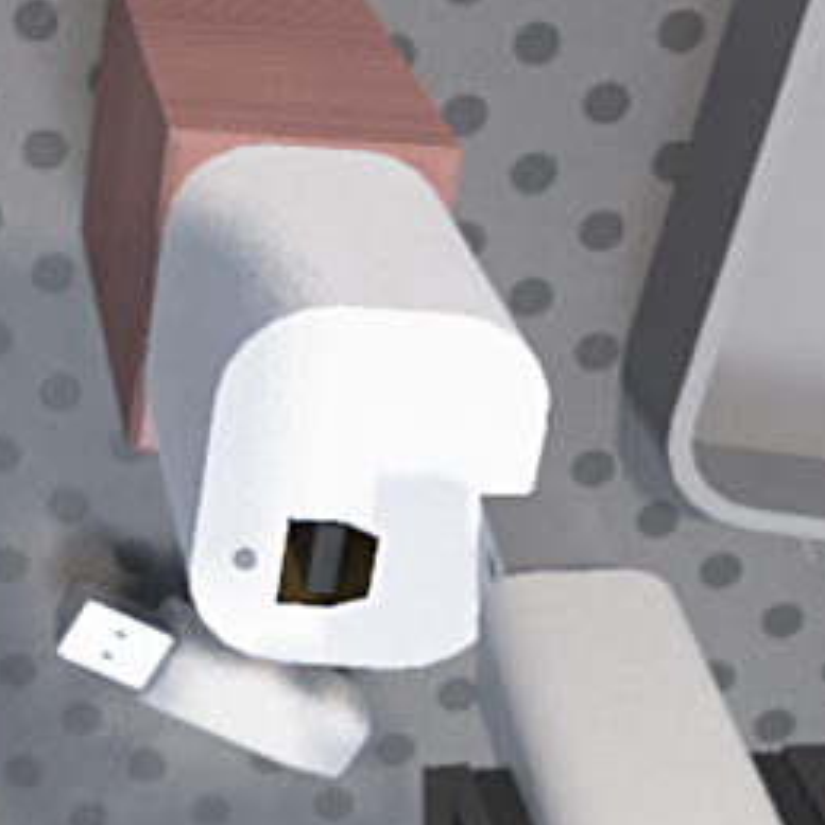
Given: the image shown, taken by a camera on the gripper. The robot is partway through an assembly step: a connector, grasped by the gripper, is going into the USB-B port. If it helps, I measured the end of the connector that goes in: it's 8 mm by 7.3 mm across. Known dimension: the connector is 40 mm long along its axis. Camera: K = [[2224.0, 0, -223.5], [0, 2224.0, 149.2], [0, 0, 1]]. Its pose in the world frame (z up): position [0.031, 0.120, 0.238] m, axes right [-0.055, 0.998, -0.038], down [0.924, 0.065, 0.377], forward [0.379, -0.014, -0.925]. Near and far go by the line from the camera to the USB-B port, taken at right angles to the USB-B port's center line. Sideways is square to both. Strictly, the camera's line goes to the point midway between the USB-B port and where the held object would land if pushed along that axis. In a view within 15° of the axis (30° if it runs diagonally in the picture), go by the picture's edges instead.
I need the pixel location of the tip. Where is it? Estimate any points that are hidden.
(533, 542)

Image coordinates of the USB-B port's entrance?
(327, 564)

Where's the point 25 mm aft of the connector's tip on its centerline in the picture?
(623, 782)

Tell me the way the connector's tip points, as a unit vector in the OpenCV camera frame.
[0.11, -0.37, 0.92]

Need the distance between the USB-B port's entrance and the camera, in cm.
18.9 cm

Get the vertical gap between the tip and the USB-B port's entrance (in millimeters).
28 mm

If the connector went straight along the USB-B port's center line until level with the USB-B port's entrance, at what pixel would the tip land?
(433, 346)

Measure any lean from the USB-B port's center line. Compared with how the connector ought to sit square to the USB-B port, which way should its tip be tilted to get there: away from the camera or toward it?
Toward it

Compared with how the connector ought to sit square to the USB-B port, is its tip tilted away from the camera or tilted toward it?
Away from the camera

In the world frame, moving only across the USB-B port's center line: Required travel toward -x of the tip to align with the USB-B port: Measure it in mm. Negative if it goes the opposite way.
-20

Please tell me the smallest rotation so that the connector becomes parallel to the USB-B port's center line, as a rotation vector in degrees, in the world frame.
[-4, 0, 0]

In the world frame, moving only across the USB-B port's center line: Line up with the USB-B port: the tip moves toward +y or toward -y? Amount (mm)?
-y, 5 mm

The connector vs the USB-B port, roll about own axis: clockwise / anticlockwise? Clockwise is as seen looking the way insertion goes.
anticlockwise

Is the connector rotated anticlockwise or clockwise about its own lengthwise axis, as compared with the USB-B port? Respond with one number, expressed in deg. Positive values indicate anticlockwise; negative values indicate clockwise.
9

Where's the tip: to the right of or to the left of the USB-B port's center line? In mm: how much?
right, 14 mm

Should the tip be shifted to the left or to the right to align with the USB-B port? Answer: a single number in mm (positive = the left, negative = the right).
14

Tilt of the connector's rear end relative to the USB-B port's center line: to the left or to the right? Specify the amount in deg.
left, 4 degrees

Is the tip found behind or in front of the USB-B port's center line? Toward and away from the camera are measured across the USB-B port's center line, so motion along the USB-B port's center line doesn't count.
in front

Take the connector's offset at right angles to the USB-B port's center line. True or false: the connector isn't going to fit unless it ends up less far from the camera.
False

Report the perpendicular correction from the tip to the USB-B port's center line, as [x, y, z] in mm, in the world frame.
[20.2, -5.1, 0.0]
